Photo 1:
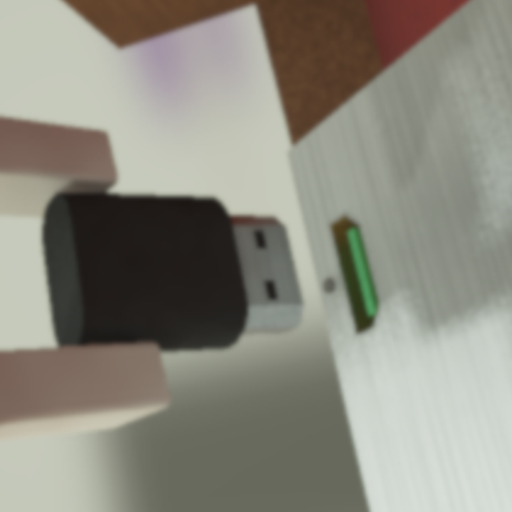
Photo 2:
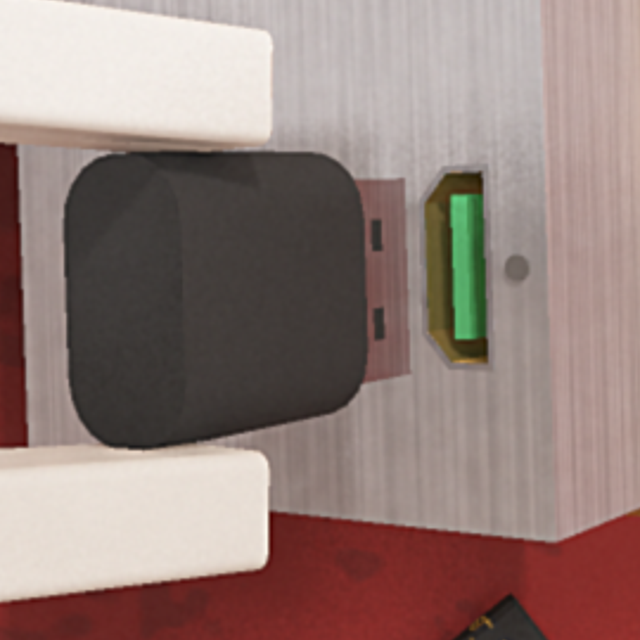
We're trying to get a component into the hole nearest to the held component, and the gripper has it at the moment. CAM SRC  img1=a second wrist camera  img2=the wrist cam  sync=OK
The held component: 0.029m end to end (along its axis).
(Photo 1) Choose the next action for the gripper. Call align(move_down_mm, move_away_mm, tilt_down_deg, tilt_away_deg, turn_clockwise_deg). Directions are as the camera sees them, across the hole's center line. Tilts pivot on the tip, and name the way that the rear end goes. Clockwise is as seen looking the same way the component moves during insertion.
align(0.1, 0.0, 0, 0, 0)
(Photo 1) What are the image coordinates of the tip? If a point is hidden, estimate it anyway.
[285, 271]
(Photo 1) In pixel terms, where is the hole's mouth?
[356, 271]
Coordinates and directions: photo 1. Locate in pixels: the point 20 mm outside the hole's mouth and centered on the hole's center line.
[217, 271]
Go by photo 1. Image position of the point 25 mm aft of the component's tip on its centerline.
[92, 272]
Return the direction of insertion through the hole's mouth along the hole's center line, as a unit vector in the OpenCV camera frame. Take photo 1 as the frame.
[0.91, 0.01, 0.42]
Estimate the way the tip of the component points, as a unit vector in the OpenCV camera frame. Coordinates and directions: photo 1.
[0.91, 0.01, 0.42]
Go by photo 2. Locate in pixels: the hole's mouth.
[455, 267]
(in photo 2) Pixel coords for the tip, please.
[382, 276]
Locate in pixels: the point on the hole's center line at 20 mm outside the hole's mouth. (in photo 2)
[307, 283]
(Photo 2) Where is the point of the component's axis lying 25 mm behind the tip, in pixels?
[162, 298]
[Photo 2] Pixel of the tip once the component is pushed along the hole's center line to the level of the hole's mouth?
[455, 268]
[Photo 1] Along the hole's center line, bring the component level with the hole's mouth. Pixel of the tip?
[356, 270]
